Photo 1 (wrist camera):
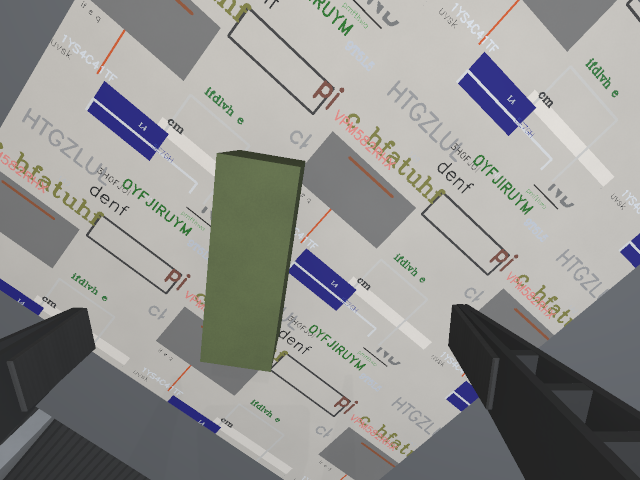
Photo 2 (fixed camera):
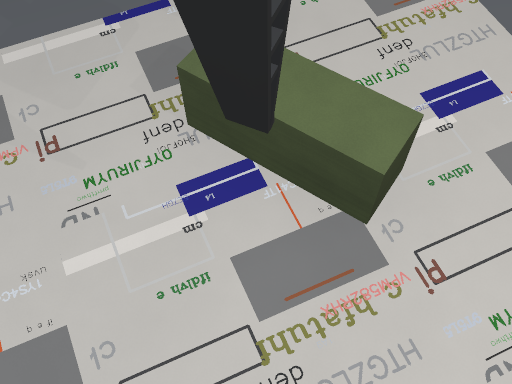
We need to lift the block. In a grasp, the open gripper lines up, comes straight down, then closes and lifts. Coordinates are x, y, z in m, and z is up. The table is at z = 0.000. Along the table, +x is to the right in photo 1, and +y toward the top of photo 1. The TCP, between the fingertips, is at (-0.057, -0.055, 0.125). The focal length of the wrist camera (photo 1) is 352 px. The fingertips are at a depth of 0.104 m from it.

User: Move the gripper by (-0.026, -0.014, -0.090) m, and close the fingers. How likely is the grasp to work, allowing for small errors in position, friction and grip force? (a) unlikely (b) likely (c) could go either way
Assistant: b

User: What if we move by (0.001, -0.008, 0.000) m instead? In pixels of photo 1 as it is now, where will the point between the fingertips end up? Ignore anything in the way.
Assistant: (274, 350)

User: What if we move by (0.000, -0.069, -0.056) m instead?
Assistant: (291, 391)
